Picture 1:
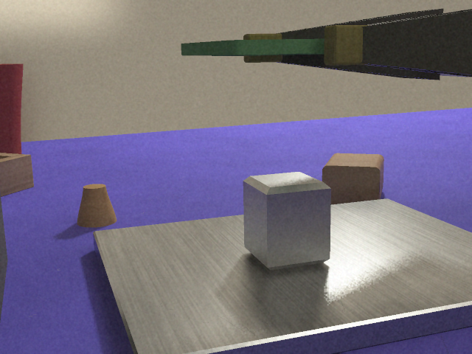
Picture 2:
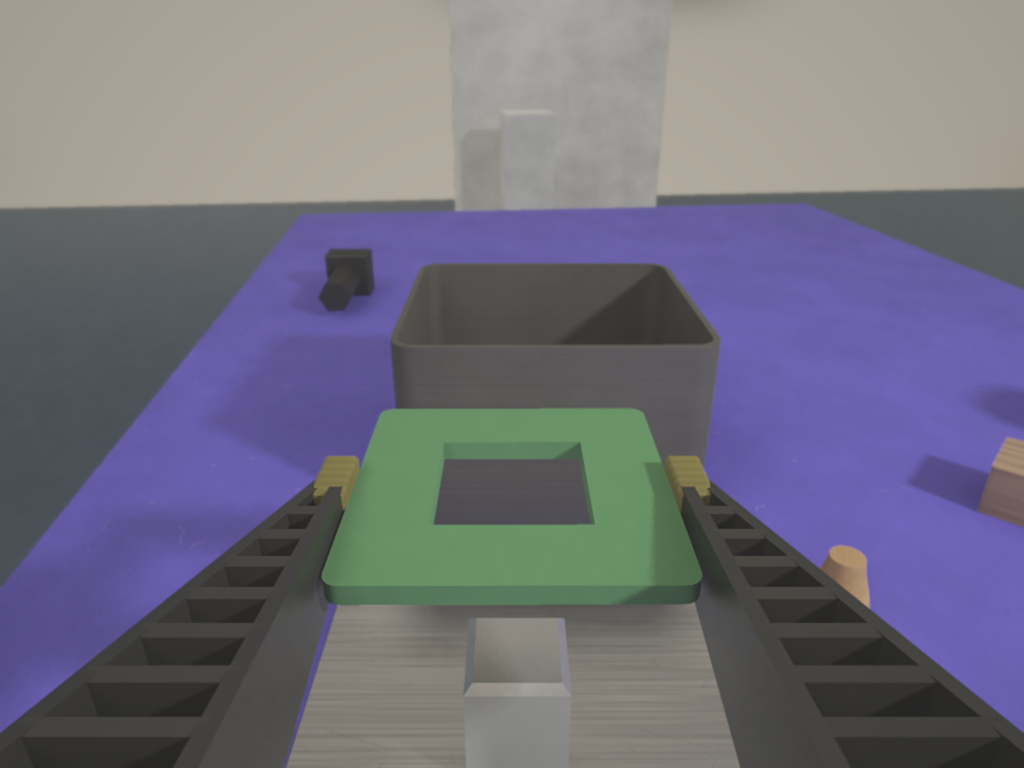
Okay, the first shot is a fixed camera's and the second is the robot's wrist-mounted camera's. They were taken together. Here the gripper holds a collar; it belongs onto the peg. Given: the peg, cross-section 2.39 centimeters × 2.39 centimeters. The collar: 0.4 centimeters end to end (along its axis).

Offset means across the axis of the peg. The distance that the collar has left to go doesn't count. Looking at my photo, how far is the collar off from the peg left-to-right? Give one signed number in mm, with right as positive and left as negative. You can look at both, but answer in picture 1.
+2 mm

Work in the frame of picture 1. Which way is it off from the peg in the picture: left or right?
Right

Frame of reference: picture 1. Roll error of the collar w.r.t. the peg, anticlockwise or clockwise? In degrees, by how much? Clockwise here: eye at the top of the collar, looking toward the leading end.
0°
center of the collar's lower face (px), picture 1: (291, 53)
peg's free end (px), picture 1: (285, 179)
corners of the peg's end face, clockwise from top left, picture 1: (249, 176), (299, 171), (323, 182), (269, 187)
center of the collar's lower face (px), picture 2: (512, 497)
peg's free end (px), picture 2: (517, 648)
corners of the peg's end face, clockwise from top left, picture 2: (476, 618), (557, 618), (562, 682), (472, 682)
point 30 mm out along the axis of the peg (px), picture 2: (517, 545)
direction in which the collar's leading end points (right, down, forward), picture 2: [0.00, 0.91, 0.42]
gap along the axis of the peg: 44 mm
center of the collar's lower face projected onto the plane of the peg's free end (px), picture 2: (512, 655)
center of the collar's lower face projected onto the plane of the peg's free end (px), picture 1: (292, 179)
